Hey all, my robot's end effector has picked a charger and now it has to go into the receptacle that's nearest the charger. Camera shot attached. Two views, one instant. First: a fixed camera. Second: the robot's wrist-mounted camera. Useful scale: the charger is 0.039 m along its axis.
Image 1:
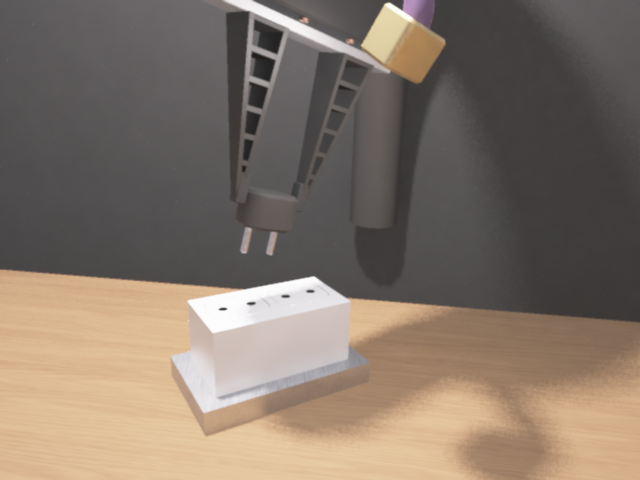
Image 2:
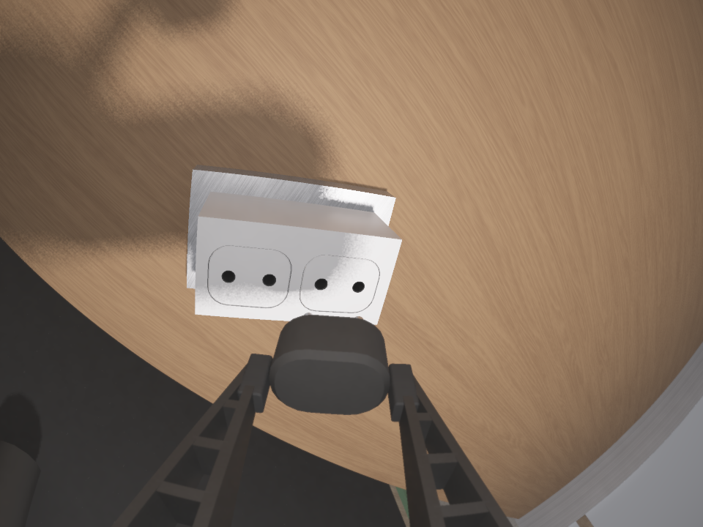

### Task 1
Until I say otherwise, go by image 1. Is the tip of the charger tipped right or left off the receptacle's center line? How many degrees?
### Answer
13° left
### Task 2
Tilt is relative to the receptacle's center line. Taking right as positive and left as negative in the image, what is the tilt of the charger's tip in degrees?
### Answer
-13°
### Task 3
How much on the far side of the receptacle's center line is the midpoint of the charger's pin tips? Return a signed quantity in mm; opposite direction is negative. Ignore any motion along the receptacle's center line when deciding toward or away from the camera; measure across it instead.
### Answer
0.4
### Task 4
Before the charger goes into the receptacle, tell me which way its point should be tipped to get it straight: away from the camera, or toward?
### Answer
Away
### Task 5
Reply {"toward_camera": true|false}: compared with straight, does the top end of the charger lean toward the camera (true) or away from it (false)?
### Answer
{"toward_camera": false}
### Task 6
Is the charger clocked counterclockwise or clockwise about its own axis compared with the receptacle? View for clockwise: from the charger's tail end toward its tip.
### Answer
Counterclockwise
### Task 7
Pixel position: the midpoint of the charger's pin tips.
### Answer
(256, 252)
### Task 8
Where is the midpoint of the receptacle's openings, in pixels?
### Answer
(237, 306)
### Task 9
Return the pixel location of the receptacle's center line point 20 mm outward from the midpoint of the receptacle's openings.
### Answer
(236, 276)
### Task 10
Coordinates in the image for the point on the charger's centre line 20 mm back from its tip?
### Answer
(263, 222)
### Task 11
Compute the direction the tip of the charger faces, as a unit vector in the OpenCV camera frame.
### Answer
[-0.24, 0.95, 0.18]
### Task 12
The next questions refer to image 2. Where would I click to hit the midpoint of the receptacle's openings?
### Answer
(340, 285)
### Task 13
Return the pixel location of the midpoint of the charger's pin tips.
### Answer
(333, 318)
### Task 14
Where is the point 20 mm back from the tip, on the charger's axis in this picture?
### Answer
(331, 350)
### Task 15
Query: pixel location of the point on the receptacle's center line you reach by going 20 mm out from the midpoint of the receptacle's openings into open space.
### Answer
(350, 308)
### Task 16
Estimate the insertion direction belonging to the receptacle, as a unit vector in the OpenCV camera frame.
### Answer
[-0.25, -0.43, 0.87]
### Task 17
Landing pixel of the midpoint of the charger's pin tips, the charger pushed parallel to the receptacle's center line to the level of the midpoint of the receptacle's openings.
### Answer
(317, 275)
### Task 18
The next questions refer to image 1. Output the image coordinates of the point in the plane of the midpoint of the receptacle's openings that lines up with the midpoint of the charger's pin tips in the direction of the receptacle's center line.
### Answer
(257, 305)
